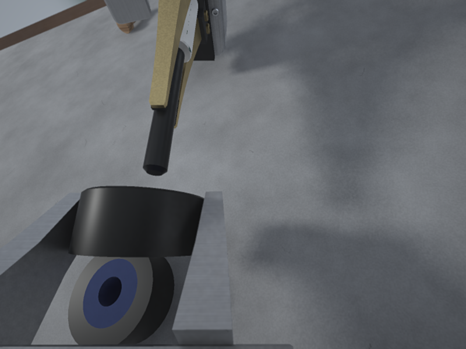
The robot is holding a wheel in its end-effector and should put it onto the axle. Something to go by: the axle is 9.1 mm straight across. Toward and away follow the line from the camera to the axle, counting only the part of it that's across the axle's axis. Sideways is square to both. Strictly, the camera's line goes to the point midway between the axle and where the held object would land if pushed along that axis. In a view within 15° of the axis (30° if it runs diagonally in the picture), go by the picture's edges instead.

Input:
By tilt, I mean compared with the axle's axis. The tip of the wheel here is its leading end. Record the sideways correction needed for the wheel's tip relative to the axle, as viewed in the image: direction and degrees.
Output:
Right, 2°
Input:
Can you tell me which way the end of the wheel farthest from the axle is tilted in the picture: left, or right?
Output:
Right
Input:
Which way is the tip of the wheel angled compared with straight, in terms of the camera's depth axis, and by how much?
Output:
Toward the camera, 6°
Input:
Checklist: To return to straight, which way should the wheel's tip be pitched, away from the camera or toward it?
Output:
The tip should be pitched 6° away from the camera.
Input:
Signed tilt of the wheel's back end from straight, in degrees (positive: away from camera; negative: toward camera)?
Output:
+6°
